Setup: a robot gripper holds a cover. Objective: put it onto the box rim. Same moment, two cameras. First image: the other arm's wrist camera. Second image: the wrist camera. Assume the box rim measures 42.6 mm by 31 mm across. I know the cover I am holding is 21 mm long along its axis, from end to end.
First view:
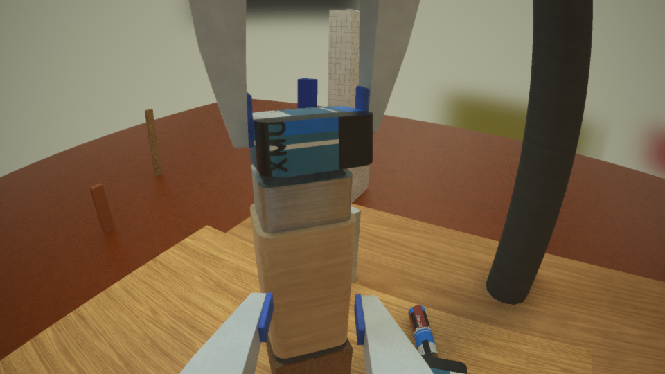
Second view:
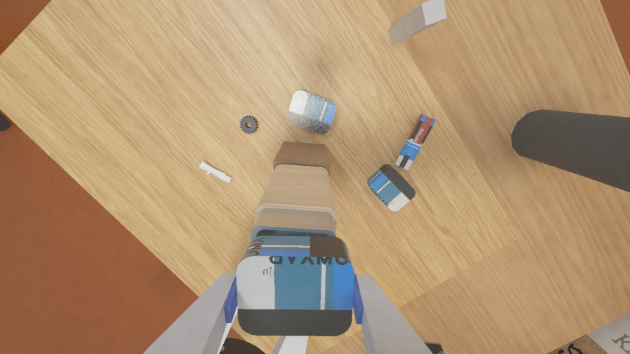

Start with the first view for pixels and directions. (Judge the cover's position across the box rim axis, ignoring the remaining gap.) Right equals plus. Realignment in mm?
-4 mm
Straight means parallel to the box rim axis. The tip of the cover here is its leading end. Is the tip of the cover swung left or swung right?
It's swung right.
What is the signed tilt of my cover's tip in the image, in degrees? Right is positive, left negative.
2°
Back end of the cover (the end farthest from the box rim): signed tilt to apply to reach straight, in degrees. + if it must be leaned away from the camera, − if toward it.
-5°
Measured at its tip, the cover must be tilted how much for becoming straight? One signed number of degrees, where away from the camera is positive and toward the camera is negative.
+5°
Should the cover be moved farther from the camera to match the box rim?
Yes
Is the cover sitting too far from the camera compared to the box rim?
No
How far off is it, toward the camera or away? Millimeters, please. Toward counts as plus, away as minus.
+4 mm
